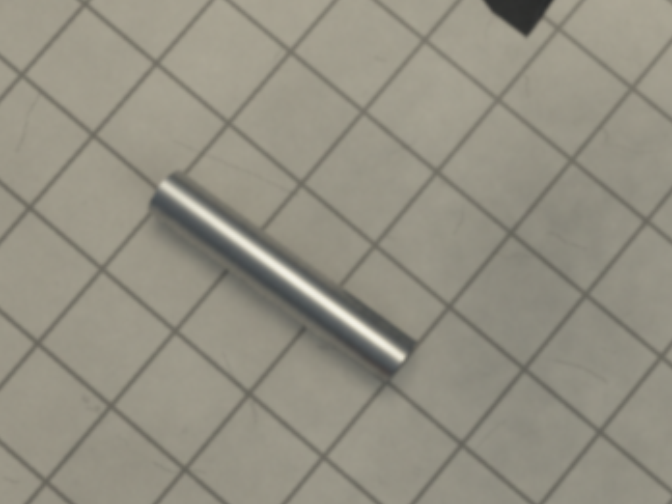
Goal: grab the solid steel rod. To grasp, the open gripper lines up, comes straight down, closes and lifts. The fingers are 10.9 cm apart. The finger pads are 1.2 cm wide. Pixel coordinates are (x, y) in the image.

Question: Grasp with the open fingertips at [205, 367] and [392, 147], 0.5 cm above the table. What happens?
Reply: It's held firmly, and lifts cleanly.
